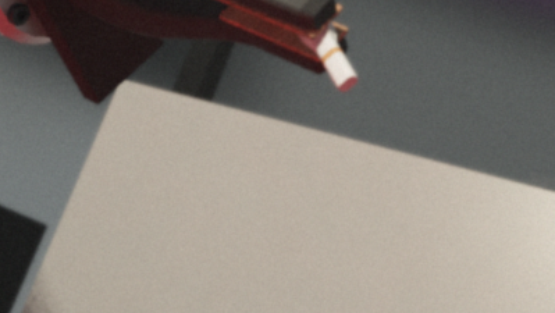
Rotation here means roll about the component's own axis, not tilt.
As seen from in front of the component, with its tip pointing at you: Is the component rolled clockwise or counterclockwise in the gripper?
counterclockwise
